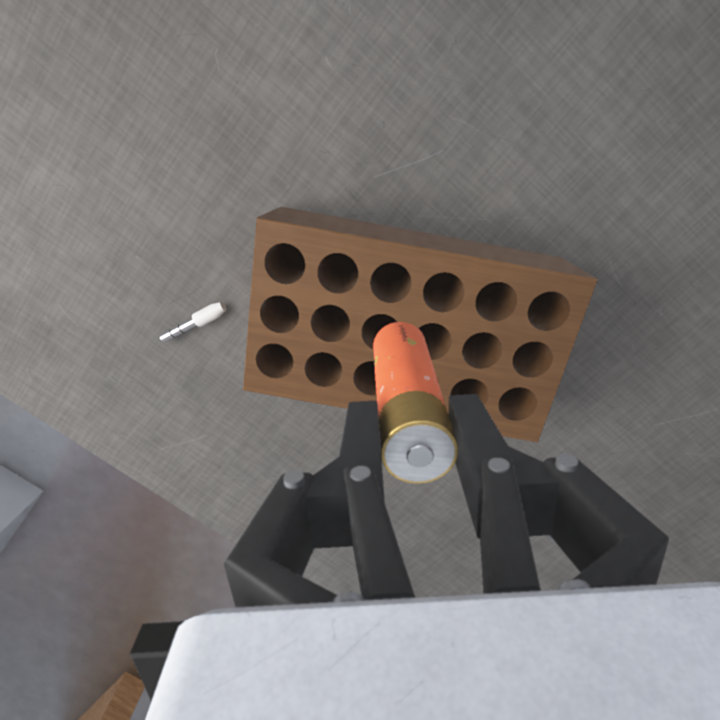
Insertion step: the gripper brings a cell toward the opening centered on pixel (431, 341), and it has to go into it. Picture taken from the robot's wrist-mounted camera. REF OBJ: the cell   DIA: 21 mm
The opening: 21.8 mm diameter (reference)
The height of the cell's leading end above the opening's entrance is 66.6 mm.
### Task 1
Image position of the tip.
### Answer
x=399, y=345

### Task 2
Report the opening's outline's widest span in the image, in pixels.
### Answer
40

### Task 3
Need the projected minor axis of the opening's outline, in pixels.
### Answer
37

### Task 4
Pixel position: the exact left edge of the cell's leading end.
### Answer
x=373, y=349

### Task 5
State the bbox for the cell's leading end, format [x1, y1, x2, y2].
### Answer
[373, 321, 425, 368]

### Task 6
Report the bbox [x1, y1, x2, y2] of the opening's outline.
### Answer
[411, 323, 451, 359]

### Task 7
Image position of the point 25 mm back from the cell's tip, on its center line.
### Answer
x=404, y=375

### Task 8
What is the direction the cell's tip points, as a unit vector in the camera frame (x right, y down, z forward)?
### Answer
[-0.01, -0.43, 0.90]

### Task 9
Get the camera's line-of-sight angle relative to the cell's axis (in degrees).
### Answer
25

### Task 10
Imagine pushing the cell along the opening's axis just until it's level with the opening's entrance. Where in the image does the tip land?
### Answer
x=397, y=299

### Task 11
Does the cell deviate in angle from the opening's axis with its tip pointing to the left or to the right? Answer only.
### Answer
Left

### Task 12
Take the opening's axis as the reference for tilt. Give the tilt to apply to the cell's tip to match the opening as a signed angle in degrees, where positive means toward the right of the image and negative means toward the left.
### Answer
+3°

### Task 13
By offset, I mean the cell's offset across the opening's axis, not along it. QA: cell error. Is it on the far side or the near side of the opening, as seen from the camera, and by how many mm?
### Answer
Near side, 26 mm

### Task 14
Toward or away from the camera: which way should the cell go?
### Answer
Away from the camera

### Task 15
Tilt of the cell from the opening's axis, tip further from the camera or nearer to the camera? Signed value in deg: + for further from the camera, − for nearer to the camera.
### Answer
-4

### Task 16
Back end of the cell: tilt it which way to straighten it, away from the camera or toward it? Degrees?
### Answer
Toward the camera, 4°
